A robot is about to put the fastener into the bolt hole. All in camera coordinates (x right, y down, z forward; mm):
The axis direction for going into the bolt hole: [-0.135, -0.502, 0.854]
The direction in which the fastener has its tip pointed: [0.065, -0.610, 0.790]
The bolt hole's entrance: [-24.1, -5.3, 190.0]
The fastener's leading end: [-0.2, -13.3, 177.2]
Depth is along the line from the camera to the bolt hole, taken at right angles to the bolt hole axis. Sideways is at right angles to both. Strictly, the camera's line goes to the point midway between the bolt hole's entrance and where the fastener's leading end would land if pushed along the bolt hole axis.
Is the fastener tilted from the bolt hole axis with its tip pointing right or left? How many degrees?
right, 12°
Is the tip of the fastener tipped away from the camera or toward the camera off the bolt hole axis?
toward
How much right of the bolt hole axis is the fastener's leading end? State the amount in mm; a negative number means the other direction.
24.2
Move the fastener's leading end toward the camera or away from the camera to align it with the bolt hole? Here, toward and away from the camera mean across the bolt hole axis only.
away
